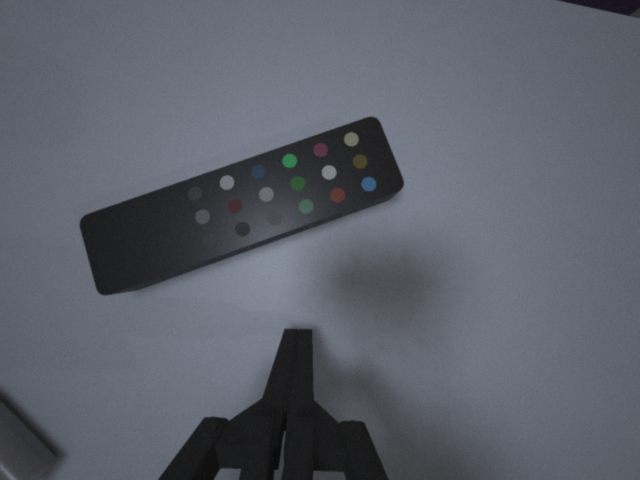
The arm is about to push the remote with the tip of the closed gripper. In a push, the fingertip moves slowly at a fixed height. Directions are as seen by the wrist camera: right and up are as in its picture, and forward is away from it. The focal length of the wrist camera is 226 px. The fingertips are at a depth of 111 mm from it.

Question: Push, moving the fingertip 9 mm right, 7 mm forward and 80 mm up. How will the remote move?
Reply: It slides, and turns counterclockwise by about 20° (seen from above).

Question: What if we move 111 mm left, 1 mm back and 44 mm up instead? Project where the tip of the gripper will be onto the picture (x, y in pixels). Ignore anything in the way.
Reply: (68, 248)

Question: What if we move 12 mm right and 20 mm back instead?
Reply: (322, 359)
